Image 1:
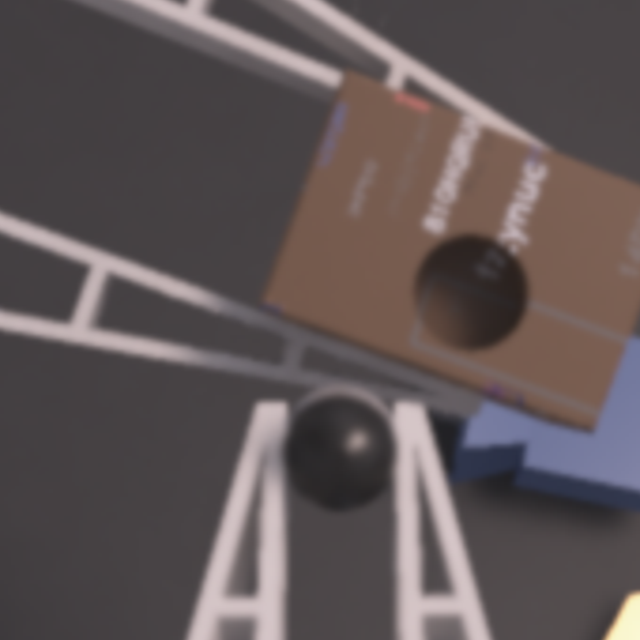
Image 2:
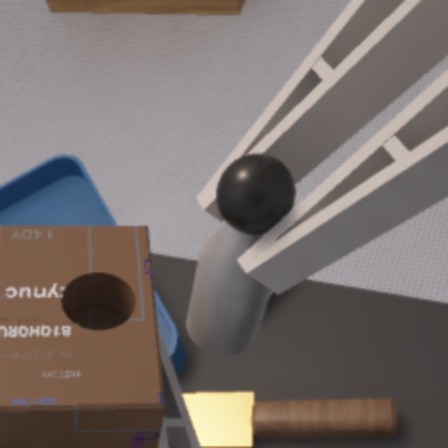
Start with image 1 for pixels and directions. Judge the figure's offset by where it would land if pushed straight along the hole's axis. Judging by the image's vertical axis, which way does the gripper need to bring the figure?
Up
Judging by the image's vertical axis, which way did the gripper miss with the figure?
Down
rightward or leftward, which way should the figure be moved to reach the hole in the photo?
rightward
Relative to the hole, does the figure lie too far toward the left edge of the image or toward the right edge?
It lies too far toward the left edge.
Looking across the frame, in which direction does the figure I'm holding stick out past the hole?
To the left.
